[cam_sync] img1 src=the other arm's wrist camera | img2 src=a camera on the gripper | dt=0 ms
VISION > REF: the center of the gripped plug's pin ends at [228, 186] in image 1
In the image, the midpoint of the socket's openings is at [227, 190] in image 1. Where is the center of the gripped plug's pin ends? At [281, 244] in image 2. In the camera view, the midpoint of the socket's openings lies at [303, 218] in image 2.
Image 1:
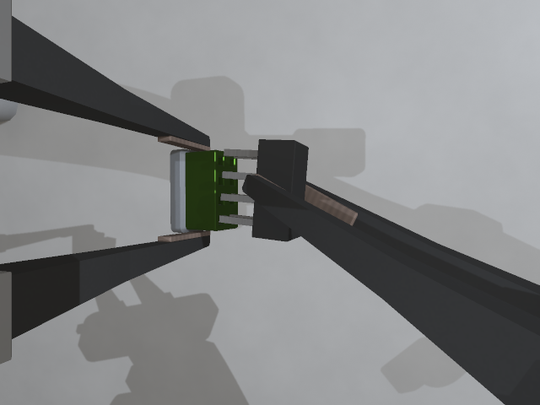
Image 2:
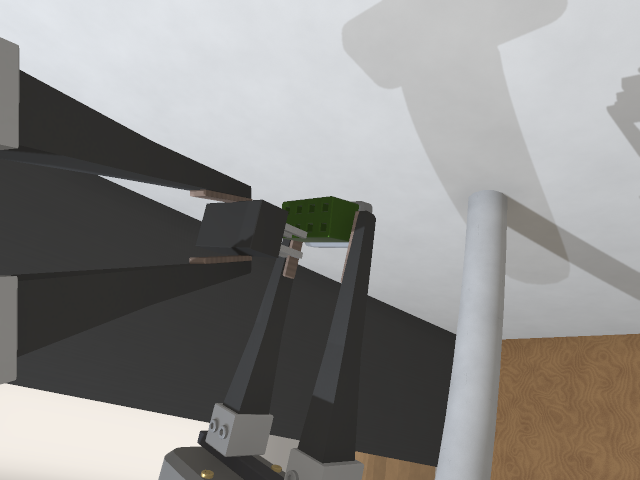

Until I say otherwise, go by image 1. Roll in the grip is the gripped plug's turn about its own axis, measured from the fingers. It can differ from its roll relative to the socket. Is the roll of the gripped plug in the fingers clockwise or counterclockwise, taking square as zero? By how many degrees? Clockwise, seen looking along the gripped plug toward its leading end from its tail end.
Clockwise, 1 degree
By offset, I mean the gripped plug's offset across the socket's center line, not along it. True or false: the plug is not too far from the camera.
True
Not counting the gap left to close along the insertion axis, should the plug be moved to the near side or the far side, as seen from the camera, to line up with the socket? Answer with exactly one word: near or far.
far
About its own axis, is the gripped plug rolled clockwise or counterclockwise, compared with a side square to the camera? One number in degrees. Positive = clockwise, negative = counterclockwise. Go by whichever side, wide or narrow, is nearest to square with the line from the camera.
-1
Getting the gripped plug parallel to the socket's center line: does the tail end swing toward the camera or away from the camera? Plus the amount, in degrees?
Toward, 8 degrees
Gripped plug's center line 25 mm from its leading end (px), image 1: [292, 191]
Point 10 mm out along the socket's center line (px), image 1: [247, 190]
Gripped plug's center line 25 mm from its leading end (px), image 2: [231, 226]
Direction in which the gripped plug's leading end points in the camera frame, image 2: [0.64, 0.27, 0.72]
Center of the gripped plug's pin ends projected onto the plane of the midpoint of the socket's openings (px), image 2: [298, 247]
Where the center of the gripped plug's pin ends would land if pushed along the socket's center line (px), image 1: [208, 186]
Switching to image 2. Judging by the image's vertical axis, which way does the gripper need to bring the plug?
Up
